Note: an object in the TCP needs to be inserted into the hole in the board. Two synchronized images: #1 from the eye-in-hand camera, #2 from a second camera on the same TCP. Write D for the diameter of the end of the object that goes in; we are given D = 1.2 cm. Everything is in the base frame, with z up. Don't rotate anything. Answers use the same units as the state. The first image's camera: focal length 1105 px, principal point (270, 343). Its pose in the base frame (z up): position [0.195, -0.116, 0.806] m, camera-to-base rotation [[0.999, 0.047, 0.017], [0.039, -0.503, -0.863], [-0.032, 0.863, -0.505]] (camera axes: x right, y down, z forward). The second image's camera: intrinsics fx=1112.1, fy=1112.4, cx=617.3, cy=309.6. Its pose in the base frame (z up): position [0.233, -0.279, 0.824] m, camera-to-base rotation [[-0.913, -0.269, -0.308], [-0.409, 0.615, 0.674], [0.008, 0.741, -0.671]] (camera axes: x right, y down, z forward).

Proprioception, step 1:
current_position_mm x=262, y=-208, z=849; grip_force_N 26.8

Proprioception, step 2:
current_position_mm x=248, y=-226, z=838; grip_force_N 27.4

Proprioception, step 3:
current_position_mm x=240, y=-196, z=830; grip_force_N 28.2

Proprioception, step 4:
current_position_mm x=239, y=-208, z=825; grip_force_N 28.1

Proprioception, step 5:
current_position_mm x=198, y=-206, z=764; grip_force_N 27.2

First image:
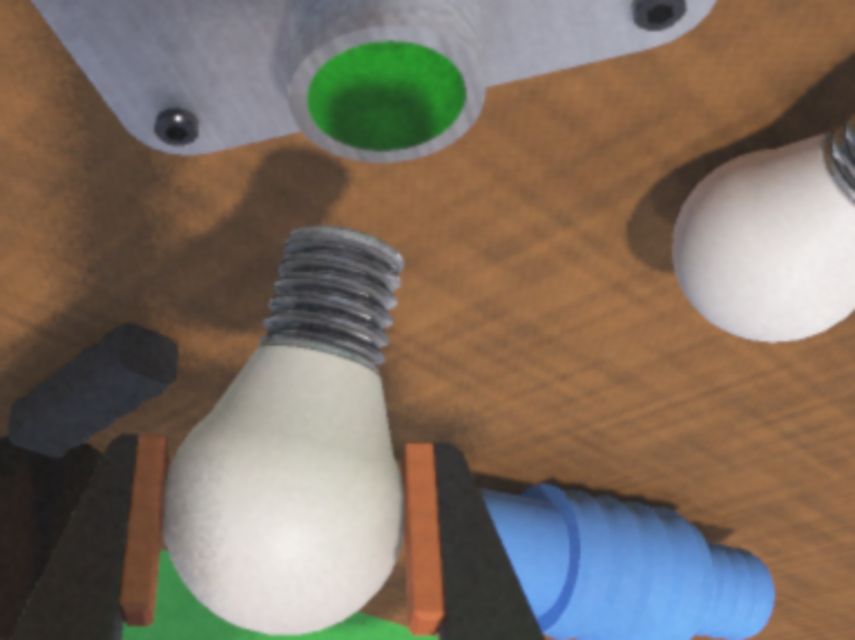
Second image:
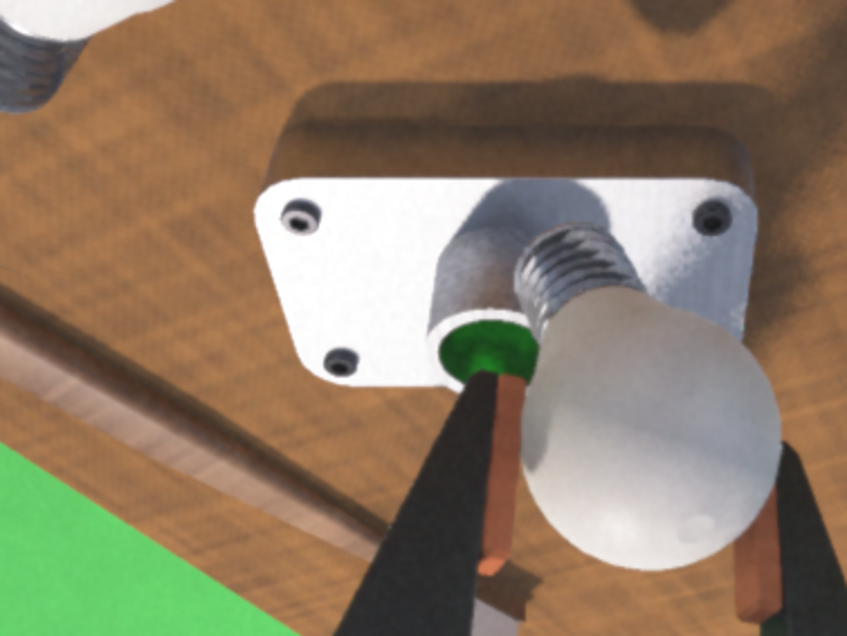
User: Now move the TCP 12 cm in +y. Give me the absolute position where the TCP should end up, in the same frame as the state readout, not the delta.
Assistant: x=198, y=-86, z=764

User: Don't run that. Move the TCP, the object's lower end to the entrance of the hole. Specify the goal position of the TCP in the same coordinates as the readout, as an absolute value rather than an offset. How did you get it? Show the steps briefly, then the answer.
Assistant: Now at x=198, y=-206, z=764
Move by x=1, y=19, z=-2
x: 198 + 1 = 199
y: -206 + 19 = -187
z: 764 - 2 = 762
Answer: x=199, y=-187, z=762
